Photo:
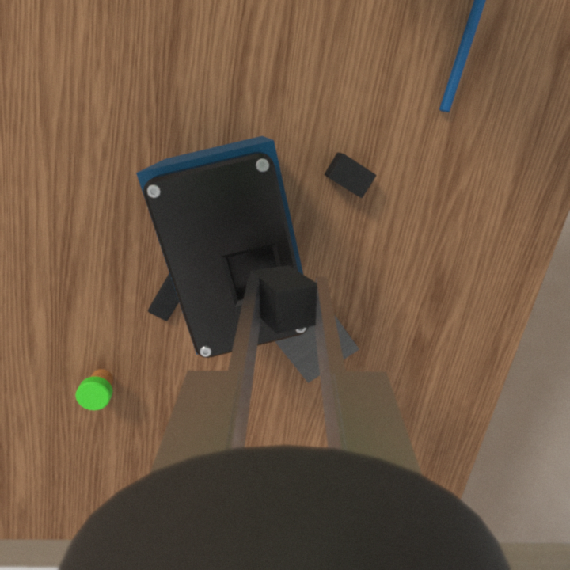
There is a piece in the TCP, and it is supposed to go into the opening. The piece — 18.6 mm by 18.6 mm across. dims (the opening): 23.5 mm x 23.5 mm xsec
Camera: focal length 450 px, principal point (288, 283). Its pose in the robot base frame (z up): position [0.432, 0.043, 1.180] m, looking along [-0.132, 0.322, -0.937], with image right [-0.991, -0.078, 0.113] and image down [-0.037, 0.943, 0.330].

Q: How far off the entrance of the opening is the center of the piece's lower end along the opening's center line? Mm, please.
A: 20 mm

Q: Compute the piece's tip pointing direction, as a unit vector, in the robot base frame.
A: [0.33, 0.02, -0.94]

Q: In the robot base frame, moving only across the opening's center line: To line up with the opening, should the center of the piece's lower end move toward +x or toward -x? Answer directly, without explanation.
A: +x

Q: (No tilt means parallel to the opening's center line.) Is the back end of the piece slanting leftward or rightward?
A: It slants rightward.

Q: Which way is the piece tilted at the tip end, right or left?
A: Left

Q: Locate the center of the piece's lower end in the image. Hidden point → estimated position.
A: (269, 287)

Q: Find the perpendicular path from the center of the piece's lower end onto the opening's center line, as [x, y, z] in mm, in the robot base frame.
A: [5.8, 1.2, 0.0]

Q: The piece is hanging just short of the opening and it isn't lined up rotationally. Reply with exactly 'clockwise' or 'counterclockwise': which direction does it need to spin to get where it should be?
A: counterclockwise

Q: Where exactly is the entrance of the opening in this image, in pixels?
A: (255, 275)

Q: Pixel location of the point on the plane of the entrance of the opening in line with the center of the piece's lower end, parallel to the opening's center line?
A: (266, 273)

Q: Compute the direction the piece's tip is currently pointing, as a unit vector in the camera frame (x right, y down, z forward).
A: [-0.43, -0.31, 0.85]

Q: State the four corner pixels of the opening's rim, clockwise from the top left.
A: (225, 259), (272, 247), (282, 291), (238, 302)

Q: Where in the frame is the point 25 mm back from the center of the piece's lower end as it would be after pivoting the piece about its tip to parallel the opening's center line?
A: (274, 307)

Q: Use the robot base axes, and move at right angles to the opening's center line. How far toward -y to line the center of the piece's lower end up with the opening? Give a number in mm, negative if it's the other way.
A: -1

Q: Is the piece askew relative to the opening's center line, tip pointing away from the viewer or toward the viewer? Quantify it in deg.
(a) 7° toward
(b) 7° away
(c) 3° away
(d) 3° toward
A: d

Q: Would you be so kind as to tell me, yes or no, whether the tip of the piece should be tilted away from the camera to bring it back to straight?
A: Yes
